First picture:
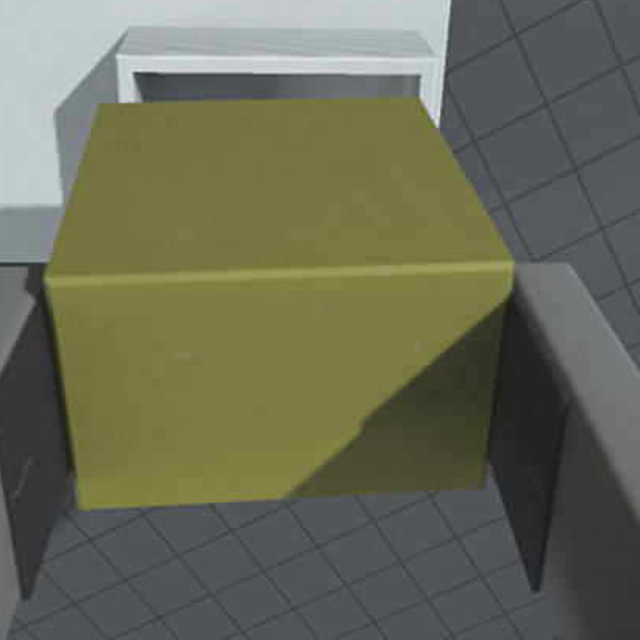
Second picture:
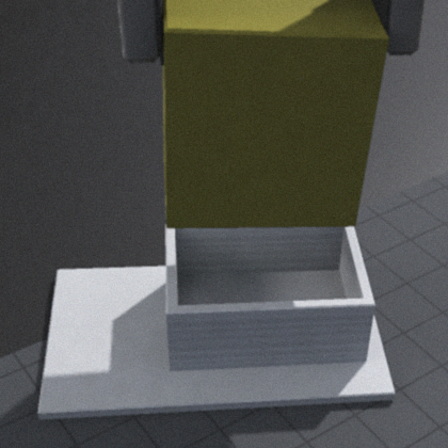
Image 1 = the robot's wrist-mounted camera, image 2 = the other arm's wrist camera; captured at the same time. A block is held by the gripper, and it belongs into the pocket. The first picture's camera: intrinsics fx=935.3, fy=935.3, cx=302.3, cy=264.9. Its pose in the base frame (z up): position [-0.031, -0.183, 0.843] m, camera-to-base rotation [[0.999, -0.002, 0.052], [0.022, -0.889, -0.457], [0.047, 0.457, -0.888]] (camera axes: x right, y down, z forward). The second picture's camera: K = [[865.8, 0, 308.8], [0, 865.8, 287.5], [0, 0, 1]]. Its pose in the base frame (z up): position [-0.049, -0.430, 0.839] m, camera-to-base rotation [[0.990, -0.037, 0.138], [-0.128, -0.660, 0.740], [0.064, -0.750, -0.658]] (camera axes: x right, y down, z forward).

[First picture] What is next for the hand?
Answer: Move the block 3 mm right and 3 mm away from the camera. Then push it straight in.
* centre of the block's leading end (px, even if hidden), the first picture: (262, 192)
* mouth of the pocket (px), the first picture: (277, 162)
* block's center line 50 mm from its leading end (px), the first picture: (282, 376)
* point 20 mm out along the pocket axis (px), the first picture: (280, 207)
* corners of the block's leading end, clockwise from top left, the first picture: (104, 105), (413, 99), (402, 268), (122, 278)
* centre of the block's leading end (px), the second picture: (256, 192)
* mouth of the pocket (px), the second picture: (265, 262)
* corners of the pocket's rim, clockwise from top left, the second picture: (174, 228), (344, 224), (363, 298), (176, 305)
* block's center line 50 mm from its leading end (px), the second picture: (270, 15)
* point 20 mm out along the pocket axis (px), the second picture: (268, 204)
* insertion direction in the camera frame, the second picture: [-0.06, 0.75, 0.66]
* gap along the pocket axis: 22 mm
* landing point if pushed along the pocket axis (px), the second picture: (254, 255)
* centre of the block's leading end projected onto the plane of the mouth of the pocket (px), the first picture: (261, 145)
